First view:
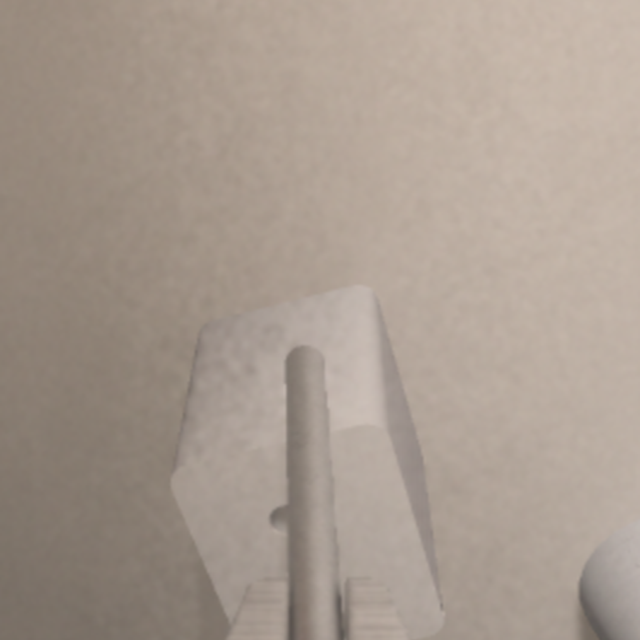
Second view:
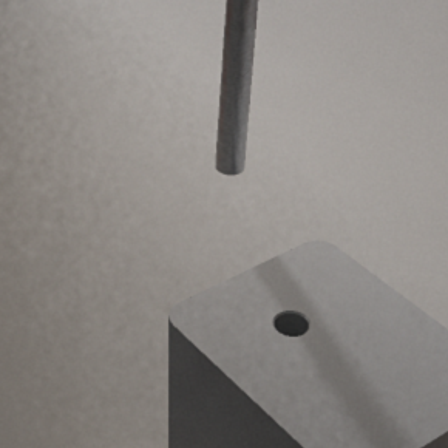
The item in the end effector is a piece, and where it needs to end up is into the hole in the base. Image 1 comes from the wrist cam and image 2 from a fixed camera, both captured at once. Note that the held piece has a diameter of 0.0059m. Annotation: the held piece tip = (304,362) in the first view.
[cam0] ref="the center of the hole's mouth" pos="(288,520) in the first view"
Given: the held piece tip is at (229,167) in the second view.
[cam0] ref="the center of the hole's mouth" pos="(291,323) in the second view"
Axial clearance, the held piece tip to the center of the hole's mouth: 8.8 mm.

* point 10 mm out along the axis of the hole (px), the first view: (286,558)
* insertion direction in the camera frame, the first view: [0.00, -0.52, 0.85]
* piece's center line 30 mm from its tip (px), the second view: (239,32)
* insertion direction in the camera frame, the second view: [0.00, 0.84, 0.54]
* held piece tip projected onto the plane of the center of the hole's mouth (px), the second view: (228,202)
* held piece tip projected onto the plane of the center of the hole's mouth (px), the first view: (305,333)
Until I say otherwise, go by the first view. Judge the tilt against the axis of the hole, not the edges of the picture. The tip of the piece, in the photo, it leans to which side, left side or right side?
left
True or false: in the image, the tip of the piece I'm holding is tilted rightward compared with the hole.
False
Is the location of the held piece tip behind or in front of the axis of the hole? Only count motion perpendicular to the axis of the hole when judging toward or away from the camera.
in front
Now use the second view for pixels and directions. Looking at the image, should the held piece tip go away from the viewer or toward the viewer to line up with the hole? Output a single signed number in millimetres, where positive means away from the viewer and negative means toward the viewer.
-35.3
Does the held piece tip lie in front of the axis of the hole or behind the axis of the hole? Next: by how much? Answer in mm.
behind, 35.3 mm
